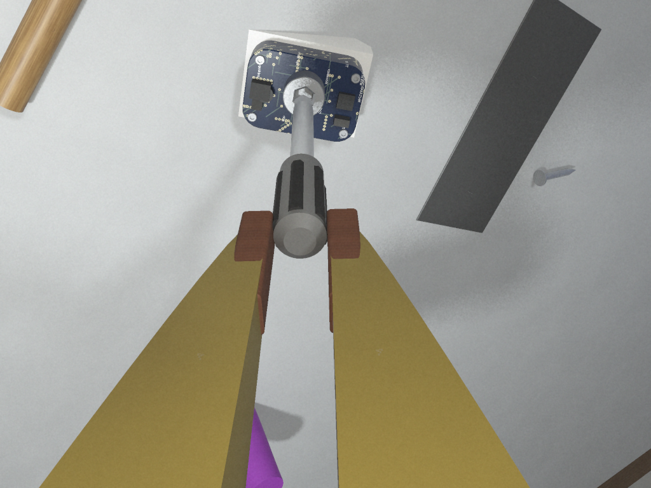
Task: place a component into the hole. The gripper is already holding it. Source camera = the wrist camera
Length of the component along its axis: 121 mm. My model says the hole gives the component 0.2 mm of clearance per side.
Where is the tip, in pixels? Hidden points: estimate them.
(303, 103)
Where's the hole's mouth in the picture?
(303, 97)
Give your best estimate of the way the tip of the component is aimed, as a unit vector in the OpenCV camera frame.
[-0.02, -0.52, 0.85]
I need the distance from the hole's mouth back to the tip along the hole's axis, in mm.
11 mm
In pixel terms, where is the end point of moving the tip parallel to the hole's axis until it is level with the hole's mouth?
(303, 95)
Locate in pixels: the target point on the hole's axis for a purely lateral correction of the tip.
(303, 105)
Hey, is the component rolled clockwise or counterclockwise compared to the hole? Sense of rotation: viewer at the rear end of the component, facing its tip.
counterclockwise
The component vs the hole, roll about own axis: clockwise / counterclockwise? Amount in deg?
counterclockwise, 12 degrees
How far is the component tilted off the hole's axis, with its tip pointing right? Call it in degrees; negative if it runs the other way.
-1
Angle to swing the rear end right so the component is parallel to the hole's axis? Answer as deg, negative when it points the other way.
-1
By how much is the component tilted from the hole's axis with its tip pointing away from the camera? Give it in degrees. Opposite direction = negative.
0
